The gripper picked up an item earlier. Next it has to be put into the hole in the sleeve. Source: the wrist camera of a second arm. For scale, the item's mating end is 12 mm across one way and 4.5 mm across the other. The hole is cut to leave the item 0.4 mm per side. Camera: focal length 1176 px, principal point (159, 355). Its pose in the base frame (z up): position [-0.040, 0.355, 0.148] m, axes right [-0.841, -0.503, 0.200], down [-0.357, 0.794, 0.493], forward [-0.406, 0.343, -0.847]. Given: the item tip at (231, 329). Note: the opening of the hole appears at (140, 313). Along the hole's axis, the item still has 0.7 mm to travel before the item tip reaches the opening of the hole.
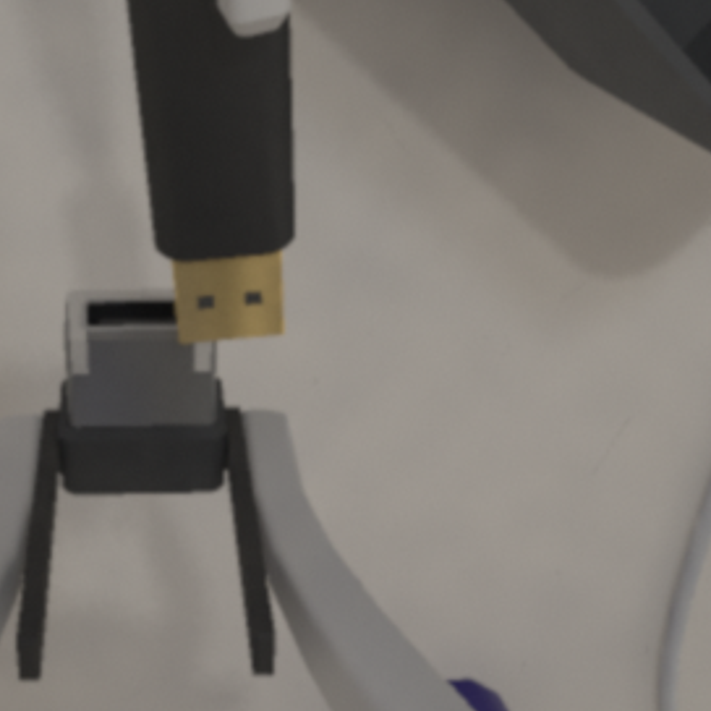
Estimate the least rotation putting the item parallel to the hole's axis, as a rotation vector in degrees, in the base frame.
[1, 0, -5]
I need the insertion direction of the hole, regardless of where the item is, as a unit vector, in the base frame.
[-0.53, 0.84, -0.11]
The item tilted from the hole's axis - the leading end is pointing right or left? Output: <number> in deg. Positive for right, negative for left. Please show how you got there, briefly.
Leading end at (231, 329)
30 mm back along its center line: (214, 88)
If it were straight, that would be at (240, 83)
The difference has a component of 26.4 px left
At about 10.03 px/mm, that's 26.4 / 10.03 = 2.6 mm
Its tail end leans asin(2.6 / 30) = 5° that way, so its leading end points right
Final answer: 5
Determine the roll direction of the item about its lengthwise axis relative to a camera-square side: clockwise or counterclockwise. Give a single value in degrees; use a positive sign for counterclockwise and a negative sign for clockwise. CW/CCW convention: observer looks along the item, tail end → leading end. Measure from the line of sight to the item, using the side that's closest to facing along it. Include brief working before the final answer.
Across its leading end, its midline runs from (179, 333) to (283, 324)
Square to the camera, that would run from (179, 332) to (283, 325)
So it's rolled about 2° counterclockwise
Final answer: 2
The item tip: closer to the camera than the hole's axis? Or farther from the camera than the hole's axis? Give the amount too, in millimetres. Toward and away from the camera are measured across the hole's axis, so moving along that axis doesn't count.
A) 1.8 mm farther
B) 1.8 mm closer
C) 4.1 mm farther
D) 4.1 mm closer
D
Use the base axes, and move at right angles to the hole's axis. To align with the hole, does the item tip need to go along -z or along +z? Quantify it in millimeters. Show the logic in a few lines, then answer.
Move right ≈ -10.6 mm, along [-0.84, -0.50, 0.22]
Move farther from the camera ≈ 4.1 mm, along [-0.13, -0.21, -0.97]
z: -10.6 × 0.22 + 4.1 × -0.97 = -6.3 mm
Final answer: -z, 6.3 mm
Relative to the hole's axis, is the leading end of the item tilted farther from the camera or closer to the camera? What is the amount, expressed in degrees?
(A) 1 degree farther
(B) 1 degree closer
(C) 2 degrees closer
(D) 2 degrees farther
D
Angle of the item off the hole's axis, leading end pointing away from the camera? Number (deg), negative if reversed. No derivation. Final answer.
2
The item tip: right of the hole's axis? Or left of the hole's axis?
Right
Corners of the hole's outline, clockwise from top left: (87, 301), (193, 300), (195, 325), (85, 327)
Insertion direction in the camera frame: [0.00, 0.80, 0.59]
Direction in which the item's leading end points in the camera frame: [0.09, 0.78, 0.62]
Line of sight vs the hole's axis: 56 degrees
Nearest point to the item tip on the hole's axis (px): (140, 308)
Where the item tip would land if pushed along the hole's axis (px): (230, 334)
